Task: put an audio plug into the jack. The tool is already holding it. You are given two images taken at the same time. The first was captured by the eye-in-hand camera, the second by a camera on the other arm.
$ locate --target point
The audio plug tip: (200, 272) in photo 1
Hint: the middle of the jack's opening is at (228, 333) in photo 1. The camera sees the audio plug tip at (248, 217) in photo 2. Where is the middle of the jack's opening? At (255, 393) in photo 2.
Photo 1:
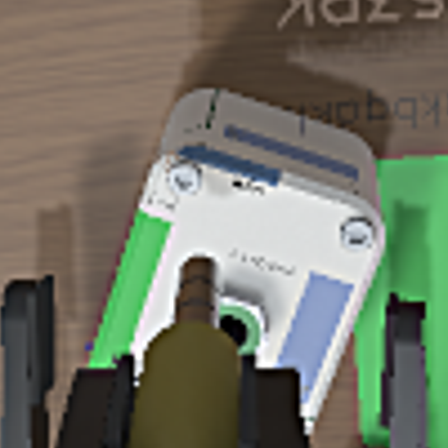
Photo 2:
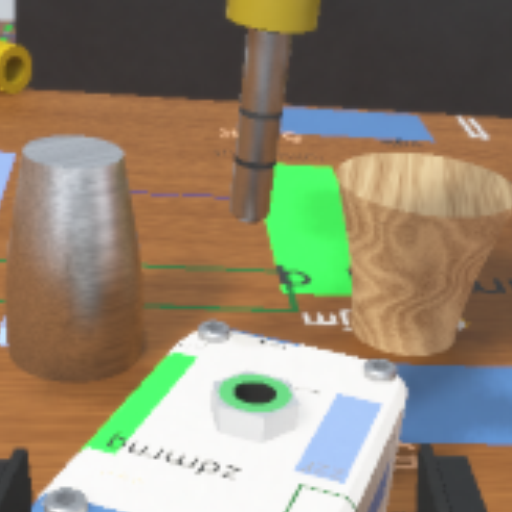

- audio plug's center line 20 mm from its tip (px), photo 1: (195, 332)
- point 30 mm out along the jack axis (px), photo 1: (217, 419)
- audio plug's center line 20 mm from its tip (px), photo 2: (263, 90)
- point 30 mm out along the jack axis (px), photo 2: (272, 205)
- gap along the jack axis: 2.0 cm
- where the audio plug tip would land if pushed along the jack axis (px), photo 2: (239, 331)
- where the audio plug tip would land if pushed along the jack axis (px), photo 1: (209, 224)
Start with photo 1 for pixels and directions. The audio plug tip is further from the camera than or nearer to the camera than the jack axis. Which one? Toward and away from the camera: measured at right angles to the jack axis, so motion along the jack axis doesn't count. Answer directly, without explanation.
nearer
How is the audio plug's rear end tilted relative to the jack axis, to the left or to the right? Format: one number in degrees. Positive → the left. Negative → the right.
-2
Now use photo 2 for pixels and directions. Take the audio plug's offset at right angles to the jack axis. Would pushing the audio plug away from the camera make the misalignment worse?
Yes
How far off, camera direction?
19 mm too far from the camera.
